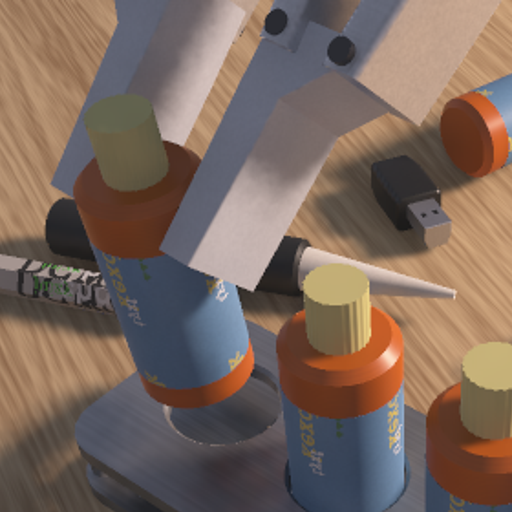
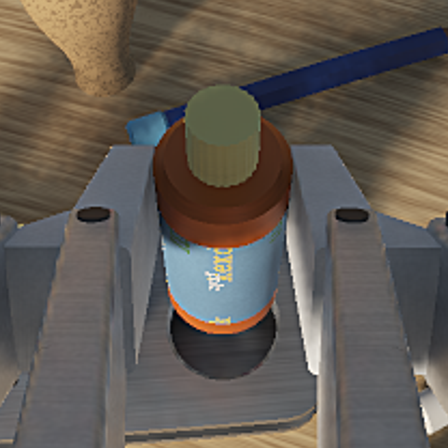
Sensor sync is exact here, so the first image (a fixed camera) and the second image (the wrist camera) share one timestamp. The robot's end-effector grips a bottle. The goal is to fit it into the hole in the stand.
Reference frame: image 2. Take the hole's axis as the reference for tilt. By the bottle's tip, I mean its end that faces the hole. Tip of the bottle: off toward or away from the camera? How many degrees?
Toward, 4°
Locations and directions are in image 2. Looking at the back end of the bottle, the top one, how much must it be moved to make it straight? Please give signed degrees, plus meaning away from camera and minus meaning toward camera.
-4°
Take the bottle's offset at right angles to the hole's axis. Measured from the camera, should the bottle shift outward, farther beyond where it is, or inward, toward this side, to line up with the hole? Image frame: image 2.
Inward
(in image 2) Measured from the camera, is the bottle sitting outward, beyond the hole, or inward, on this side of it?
Outward
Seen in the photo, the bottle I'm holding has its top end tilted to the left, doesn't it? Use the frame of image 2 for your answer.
No
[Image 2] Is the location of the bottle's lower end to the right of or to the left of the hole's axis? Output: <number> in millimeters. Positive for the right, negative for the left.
1.0
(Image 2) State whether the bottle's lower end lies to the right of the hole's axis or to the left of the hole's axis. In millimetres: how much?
right, 1.0 mm
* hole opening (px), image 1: [224, 401]
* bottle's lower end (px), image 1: [199, 373]
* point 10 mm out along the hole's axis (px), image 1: [219, 368]
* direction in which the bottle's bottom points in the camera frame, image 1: [0.05, 0.66, 0.75]
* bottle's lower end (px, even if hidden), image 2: [222, 287]
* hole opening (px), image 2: [223, 324]
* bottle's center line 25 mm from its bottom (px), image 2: [222, 233]
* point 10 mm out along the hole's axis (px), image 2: [221, 310]
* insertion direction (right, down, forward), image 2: [0.10, 0.35, 0.93]
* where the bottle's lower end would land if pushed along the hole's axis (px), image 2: [224, 304]
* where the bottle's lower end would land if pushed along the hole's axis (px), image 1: [206, 411]
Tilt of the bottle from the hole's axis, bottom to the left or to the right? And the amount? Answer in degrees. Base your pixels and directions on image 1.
right, 5 degrees
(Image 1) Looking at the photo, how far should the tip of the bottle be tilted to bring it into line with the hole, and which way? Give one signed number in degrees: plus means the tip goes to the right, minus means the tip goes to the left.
-5°
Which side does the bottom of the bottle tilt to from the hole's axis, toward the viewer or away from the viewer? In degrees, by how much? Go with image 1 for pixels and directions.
0 degrees
